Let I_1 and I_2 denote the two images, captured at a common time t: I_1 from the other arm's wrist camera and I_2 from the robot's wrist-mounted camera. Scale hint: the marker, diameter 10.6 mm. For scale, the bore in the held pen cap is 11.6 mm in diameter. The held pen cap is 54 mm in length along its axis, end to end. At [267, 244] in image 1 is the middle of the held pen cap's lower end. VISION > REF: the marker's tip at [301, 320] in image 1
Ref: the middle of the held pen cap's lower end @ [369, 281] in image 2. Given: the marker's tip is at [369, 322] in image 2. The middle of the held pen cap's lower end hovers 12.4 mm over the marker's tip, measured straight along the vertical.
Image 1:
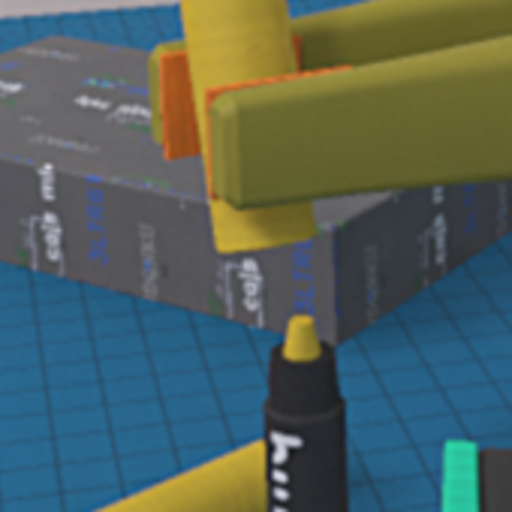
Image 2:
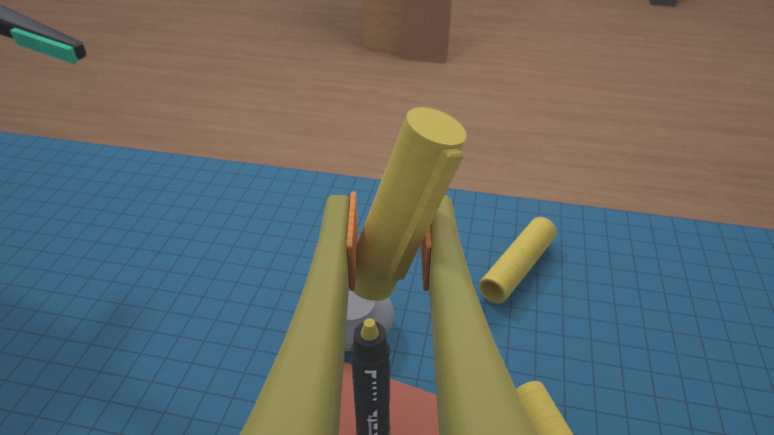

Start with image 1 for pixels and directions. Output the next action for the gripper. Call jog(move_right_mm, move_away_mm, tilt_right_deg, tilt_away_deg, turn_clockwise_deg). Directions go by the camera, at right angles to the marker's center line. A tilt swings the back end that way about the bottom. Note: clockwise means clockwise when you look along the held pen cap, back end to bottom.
jog(4.4, 1.5, 6, -16, 0)
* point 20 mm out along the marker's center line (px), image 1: [296, 188]
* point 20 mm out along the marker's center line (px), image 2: [367, 275]
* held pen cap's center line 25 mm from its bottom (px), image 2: [397, 217]
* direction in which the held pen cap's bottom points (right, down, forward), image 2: [-0.30, 0.72, 0.63]
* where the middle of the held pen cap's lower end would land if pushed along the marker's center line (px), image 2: [370, 310]
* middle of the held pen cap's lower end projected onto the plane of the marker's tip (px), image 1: [270, 326]
